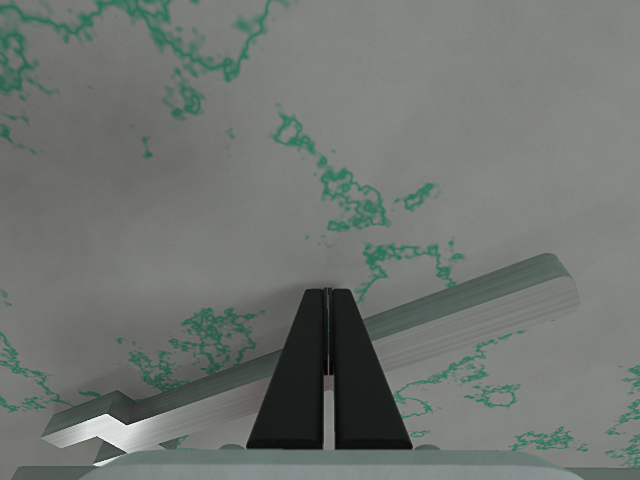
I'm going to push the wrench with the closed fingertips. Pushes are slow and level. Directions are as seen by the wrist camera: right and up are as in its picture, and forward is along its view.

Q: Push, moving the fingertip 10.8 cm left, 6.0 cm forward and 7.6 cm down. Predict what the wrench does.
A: It slides, and turns counterclockwise by about 10° (seen from above).
